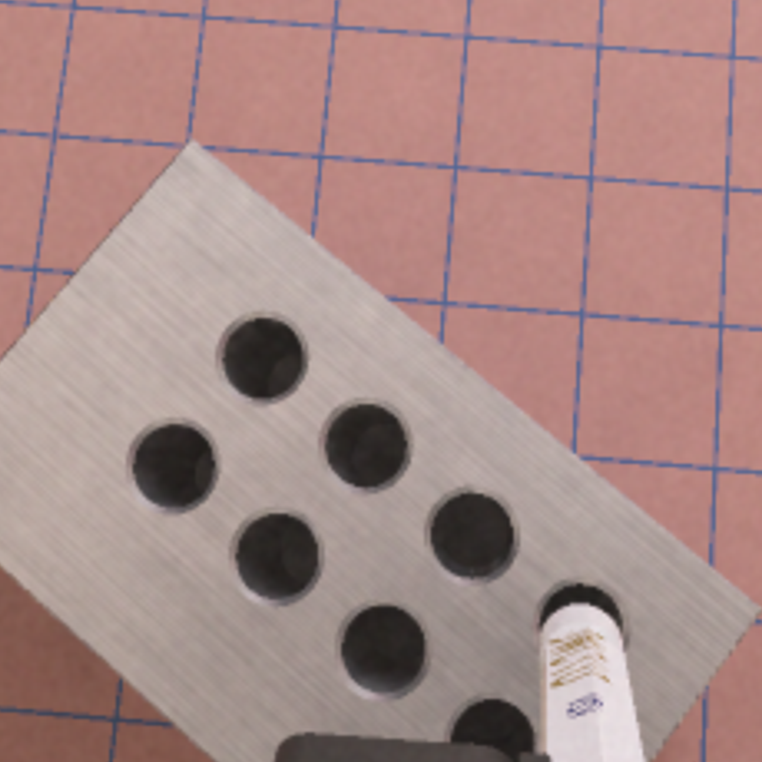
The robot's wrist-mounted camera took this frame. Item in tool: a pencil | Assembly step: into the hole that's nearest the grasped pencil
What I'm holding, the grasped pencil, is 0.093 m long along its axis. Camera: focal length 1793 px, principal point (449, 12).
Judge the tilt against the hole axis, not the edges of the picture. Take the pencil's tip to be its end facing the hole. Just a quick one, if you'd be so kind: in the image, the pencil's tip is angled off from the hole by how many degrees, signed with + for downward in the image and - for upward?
-8°
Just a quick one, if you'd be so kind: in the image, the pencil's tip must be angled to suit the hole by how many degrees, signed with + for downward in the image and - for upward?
+8°
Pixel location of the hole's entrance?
(581, 628)
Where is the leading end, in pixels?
(580, 645)
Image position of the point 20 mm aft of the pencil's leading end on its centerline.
(585, 704)
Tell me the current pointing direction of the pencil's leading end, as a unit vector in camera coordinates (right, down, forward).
[0.05, 0.13, 0.99]
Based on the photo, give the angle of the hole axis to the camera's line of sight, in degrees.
4°
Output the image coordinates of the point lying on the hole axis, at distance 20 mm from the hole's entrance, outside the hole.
(594, 642)
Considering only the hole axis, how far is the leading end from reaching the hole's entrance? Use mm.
Hard to tell from nearly end-on: roughly 0 to 19 mm. A look from the side would settle it.
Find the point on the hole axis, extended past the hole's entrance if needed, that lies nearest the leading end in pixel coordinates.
(590, 639)
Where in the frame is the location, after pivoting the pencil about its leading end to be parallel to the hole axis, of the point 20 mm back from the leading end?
(594, 664)
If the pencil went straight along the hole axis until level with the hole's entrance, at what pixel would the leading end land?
(571, 633)
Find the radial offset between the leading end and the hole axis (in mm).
1.1 mm
